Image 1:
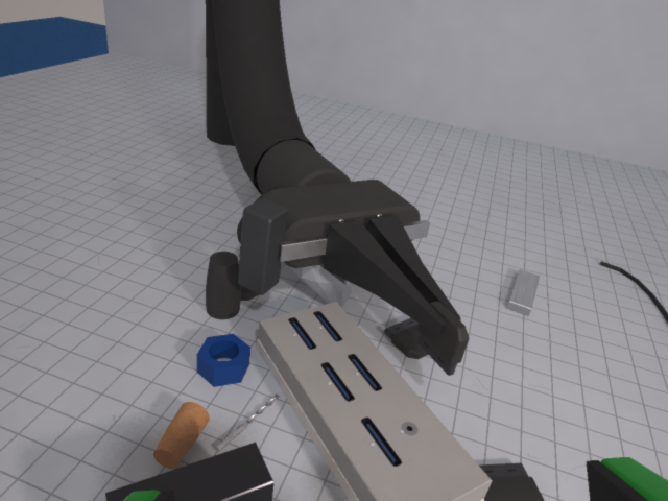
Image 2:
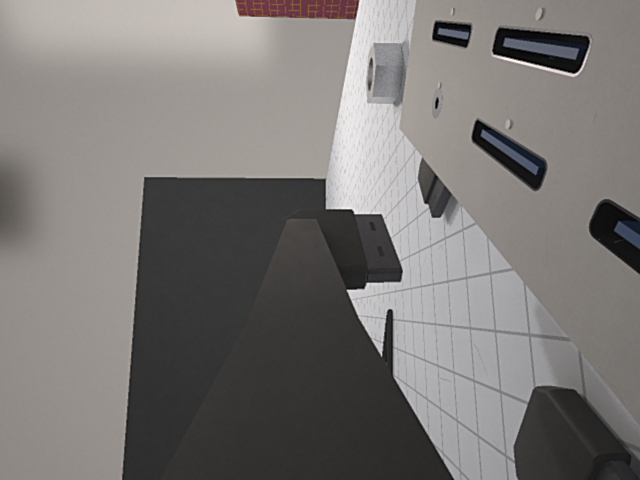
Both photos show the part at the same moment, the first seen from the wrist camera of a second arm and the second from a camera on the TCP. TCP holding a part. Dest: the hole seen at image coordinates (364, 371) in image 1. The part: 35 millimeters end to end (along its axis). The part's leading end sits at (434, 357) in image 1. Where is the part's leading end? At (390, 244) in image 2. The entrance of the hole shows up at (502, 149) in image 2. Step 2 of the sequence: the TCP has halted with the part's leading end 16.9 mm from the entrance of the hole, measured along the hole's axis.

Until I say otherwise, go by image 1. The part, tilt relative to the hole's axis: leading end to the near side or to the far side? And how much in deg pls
Near side, 1°
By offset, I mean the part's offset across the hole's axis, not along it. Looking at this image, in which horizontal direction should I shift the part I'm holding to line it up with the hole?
To the left.
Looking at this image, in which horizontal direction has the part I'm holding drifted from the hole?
To the right.
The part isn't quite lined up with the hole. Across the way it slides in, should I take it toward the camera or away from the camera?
toward
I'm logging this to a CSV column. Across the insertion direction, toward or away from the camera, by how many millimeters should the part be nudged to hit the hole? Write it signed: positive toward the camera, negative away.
13
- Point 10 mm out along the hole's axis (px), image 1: (366, 360)
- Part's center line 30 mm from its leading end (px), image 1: (445, 321)
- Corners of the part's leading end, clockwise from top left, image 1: (416, 341), (422, 339), (454, 374), (448, 376)
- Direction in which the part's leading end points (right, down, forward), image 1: [-0.13, 0.85, 0.50]
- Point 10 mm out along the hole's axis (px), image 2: (459, 148)
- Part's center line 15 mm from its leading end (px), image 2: (344, 245)
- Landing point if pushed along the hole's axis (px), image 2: (441, 244)
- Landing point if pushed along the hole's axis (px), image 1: (429, 376)
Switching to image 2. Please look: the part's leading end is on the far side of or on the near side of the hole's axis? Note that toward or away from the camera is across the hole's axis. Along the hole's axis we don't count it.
Far side
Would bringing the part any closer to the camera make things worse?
No
